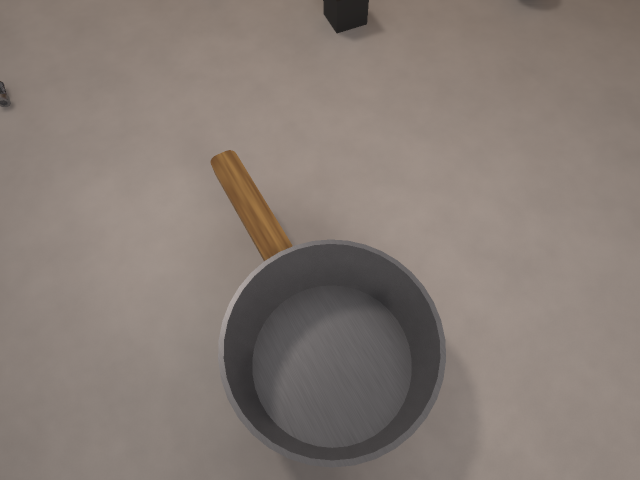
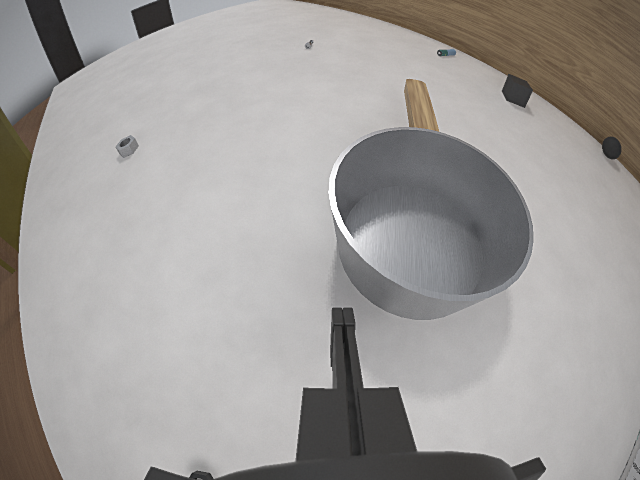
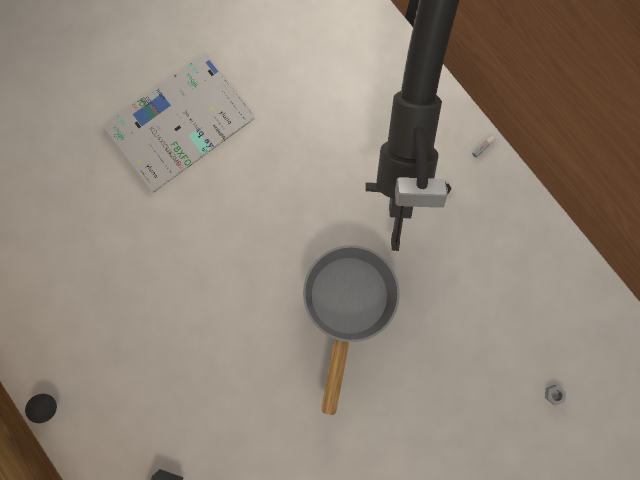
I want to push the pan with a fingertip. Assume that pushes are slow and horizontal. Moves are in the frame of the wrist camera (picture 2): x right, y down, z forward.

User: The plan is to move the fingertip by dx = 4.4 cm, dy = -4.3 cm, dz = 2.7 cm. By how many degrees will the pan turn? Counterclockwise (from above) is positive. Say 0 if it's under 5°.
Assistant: 0

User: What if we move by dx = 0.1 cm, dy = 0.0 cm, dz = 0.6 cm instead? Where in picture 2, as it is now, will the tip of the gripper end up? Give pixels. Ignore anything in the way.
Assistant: (342, 325)

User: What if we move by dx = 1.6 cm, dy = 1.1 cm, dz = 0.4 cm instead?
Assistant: (369, 345)
